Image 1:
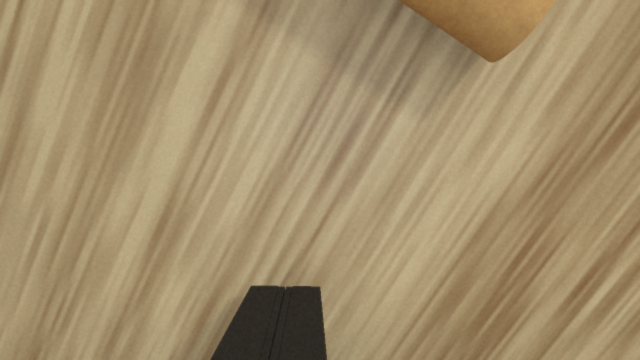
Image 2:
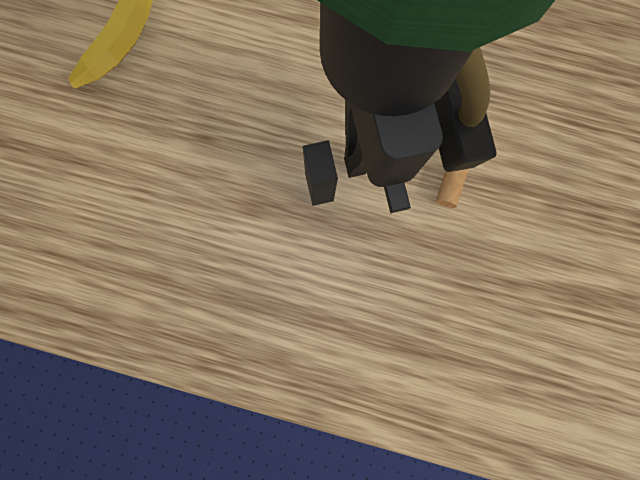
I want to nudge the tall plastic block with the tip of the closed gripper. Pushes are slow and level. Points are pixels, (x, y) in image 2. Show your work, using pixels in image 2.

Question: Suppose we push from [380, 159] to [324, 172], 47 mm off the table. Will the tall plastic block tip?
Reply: Center of mass: [319, 176]
The push is 47 mm up, and the edge of the base is 9 mm past the center of mass.
Tipping takes table friction over about 0.2, and most tables have more.
Answer: Yes
